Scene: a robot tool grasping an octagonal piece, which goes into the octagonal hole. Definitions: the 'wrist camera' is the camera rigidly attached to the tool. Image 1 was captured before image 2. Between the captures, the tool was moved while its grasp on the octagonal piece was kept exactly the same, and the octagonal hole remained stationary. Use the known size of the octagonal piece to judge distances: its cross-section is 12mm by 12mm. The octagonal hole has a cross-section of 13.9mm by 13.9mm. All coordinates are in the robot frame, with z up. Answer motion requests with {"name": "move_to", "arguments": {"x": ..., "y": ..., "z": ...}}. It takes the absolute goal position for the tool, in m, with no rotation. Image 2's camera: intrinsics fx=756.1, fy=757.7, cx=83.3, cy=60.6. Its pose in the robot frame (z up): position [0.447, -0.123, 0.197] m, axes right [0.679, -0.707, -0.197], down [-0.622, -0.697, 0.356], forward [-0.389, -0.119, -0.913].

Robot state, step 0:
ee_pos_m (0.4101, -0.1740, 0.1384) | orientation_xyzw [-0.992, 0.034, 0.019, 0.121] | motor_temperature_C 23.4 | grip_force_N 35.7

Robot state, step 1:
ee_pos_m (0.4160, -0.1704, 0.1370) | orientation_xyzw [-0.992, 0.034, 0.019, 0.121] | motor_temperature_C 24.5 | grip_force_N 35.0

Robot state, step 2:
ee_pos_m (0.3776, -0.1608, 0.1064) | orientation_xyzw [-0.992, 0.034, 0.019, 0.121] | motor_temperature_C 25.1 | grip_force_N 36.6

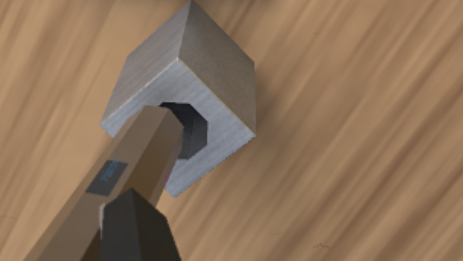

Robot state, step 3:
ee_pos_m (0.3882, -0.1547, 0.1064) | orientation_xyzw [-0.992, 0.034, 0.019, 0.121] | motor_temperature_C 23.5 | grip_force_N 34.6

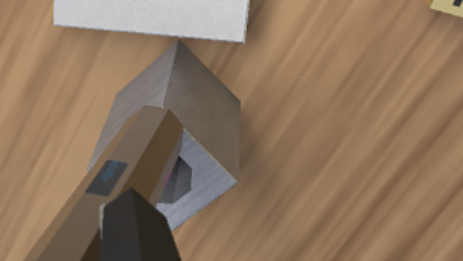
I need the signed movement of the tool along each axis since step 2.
(0.0106, 0.0061, 0.0000)
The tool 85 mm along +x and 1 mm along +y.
{"name": "move_to", "arguments": {"x": 0.4732, "y": -0.1537, "z": 0.1064}}
